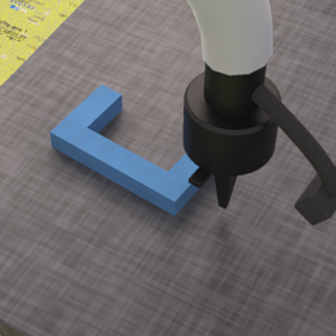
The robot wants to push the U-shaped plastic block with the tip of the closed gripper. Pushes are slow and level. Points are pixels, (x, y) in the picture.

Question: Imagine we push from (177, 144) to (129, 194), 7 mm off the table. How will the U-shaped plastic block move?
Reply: It slides, and turns clockwise by about 20° (seen from above).
